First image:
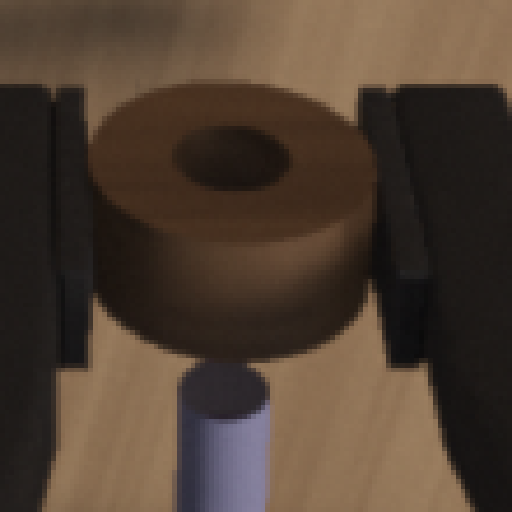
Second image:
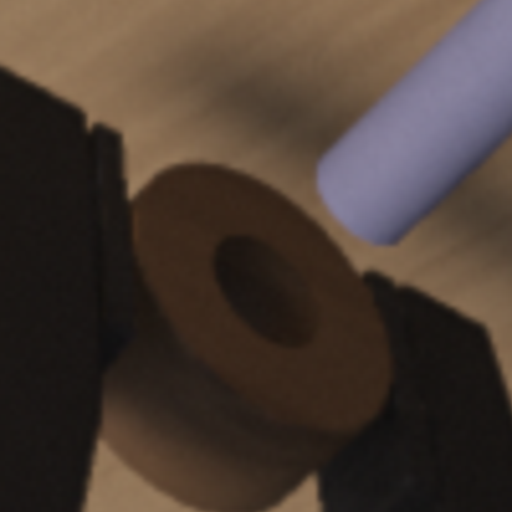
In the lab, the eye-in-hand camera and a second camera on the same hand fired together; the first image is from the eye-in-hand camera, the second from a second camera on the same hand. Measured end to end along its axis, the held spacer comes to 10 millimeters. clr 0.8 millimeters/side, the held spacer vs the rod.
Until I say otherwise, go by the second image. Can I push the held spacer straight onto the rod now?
Yes. It's lined up and straight, so slide it straight on.
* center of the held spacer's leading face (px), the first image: (227, 274)
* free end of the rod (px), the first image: (224, 389)
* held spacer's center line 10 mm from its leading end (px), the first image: (231, 162)
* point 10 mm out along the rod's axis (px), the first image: (227, 281)
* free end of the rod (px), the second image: (360, 199)
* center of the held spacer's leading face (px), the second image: (266, 290)
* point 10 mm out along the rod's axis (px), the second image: (271, 285)
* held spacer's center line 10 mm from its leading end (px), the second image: (182, 372)
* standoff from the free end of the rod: 10.6 mm
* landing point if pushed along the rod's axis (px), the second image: (360, 199)
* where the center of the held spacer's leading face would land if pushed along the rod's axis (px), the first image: (224, 389)
